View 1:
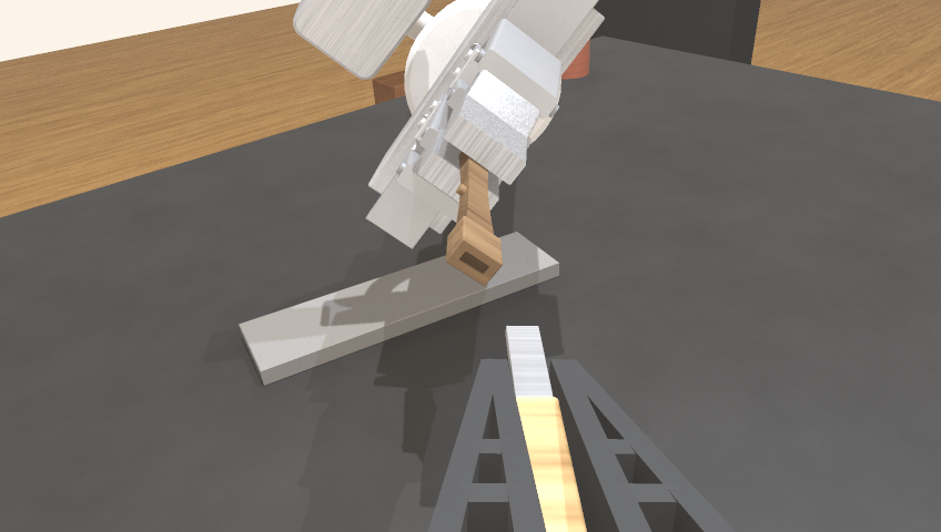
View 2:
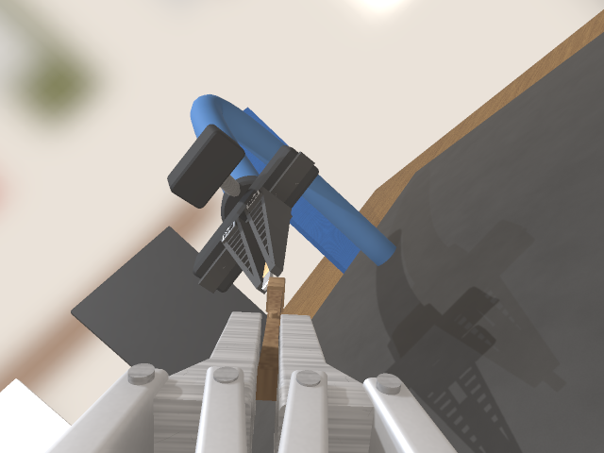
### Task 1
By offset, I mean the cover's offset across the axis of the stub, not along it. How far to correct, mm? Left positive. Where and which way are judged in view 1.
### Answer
-7.6 mm
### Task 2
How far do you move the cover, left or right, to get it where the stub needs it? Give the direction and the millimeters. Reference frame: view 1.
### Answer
7.6 mm right
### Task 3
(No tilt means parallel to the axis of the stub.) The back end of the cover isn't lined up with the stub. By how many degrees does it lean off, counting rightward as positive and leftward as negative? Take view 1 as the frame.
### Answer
+1.6°
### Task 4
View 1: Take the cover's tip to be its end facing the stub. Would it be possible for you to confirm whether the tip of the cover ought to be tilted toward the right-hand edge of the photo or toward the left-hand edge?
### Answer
It ought to be tilted toward the right-hand edge.
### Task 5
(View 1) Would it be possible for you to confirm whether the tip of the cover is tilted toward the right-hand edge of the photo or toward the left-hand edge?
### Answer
It is tilted toward the left-hand edge.
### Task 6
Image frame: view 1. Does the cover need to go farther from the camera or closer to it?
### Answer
Farther from the camera, by 1.1 mm.
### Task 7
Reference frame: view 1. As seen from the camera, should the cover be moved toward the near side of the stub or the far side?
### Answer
far
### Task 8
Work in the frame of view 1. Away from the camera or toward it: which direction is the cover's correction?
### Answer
Away from the camera.
